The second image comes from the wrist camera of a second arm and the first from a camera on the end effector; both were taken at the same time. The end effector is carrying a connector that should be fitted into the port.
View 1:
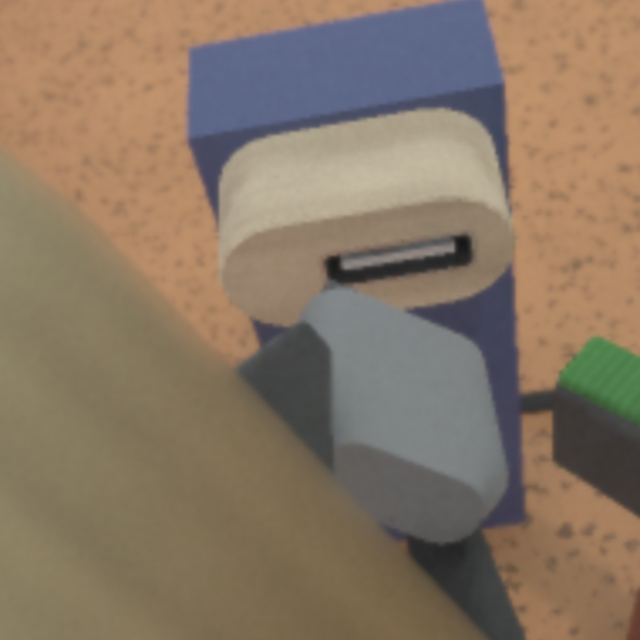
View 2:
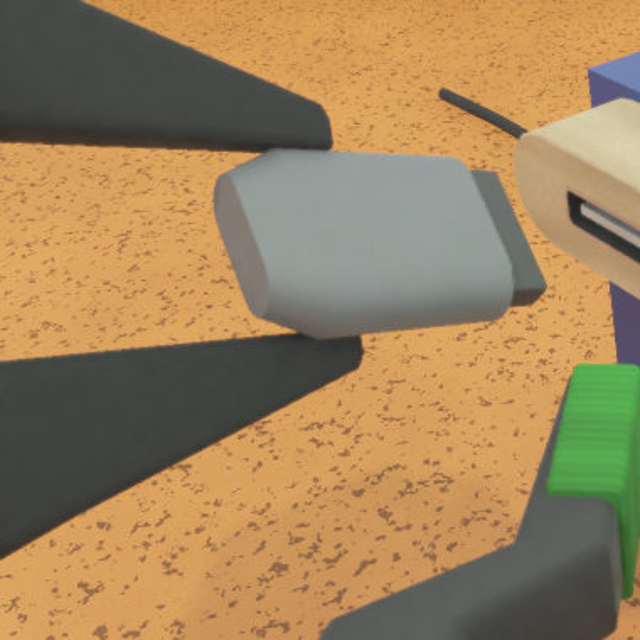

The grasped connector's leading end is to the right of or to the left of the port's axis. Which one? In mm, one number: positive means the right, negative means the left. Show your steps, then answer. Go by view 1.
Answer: Leading end at x=389, y=325, port at x=399, y=260
Gap along the axis ≈ 14.7 mm
Pushed straight in, it lands at x=379, y=242
Its miss has a component of 16.9 px to the left
Scale that way ≈ 7.51 px/mm
Offset = 16.9 / 7.51 = 2.3 mm
Final answer: -2.3

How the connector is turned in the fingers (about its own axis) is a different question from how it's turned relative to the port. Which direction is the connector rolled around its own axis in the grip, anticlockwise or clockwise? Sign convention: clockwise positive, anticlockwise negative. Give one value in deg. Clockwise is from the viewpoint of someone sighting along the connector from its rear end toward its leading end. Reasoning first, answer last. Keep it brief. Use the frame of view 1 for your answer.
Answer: Across its leading end, its midline runs from x=318, y=295 to x=458, y=354
Square in the fingers, that would run from x=342, y=267 to x=434, y=379
So it's rolled about 28° anticlockwise
Final answer: -28

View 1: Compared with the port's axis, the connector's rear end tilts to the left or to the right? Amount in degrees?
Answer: Left, 1 degree

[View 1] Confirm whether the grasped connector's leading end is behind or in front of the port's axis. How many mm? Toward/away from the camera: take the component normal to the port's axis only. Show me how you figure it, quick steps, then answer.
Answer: View 1: leading end at x=389, y=325, port at x=399, y=260
View 2: leading end at x=513, y=237, port at x=609, y=229
Let g be the gap along the axis, d the offset away from view 1's camera, and s the offset to the right in view 1
s ≈ -2.2 mm
In view 1 it looks 7.6 mm out along the axis: 0.7 g + 0.71 d + 0.01 s = 7.6
In view 2 it looks -4.4 mm across the axis (down is positive): 0.79 d + 0.61 s = -4.4
Solving: g = 14.8 mm, d = -3.9 mm
Final answer: In front, 3.9 mm

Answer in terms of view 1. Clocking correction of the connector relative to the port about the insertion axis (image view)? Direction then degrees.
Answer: CCW 35 deg

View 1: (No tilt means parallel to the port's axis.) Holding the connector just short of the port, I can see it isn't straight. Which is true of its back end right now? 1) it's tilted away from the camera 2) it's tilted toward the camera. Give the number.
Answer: 2

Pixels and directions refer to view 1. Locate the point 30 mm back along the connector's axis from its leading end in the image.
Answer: x=398, y=461

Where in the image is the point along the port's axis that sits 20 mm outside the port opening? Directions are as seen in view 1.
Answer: x=414, y=375

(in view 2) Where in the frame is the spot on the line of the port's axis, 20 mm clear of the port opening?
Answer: x=494, y=282

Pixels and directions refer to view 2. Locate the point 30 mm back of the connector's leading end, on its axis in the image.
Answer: x=292, y=243

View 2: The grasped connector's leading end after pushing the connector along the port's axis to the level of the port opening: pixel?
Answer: x=597, y=201

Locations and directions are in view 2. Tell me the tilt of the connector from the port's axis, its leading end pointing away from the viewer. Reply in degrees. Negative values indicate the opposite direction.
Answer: 12

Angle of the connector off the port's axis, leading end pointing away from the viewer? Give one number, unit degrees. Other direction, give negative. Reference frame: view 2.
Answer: 12
